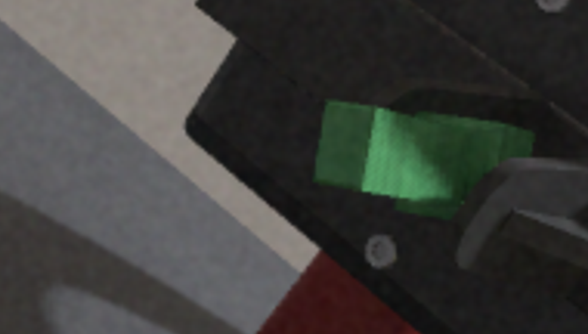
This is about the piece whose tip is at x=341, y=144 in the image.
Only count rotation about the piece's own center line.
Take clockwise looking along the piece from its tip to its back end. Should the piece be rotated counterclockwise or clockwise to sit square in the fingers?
Clockwise
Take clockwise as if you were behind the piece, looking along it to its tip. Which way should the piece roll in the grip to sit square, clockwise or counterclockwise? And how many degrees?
Counterclockwise, 26°
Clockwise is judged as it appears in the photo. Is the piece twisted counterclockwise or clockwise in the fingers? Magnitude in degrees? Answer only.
Counterclockwise, 26°
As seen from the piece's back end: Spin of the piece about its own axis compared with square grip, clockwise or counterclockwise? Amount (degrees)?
Clockwise, 26°
